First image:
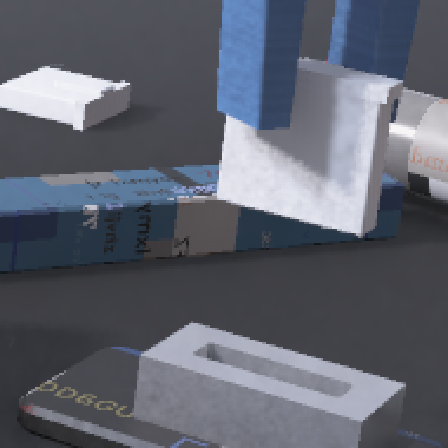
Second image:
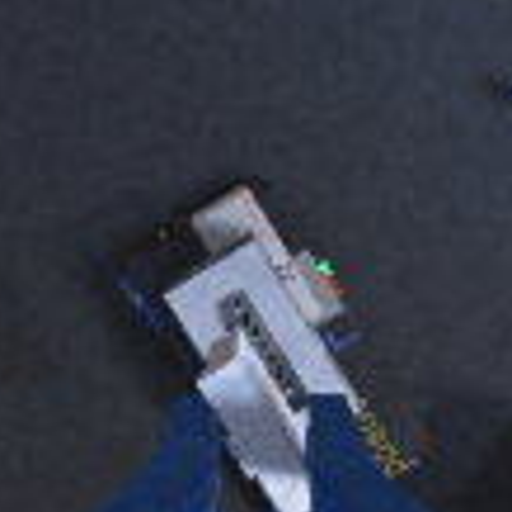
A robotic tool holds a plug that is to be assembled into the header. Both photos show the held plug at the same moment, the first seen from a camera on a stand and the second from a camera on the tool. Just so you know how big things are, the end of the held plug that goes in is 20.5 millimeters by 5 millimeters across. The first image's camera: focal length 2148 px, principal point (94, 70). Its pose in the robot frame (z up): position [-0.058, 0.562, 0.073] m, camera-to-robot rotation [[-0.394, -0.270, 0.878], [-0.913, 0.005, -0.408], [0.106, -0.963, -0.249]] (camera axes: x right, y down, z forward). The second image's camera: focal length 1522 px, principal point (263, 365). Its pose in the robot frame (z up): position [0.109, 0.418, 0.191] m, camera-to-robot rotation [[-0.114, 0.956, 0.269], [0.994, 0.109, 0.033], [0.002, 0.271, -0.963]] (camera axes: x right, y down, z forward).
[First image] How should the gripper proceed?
It's lined up and straight, so guide it straight in.
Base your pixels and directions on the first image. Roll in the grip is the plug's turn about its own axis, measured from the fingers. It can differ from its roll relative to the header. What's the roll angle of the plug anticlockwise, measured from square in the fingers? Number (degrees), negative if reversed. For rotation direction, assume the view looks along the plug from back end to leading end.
32
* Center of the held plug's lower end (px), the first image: (294, 214)
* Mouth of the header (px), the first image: (273, 369)
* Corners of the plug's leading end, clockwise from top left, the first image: (215, 200), (231, 191), (376, 228), (361, 237)
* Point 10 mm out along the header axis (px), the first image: (282, 298)
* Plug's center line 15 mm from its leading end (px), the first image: (310, 102)
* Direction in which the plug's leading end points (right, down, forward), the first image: [-0.10, 0.96, 0.24]
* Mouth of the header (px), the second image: (263, 354)
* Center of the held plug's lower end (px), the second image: (262, 396)
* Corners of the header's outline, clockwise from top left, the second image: (210, 306), (242, 286), (315, 402), (283, 421)
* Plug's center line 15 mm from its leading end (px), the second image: (262, 431)
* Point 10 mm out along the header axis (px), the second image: (263, 373)
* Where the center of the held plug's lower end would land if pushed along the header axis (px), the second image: (261, 355)
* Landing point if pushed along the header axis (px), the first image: (273, 369)
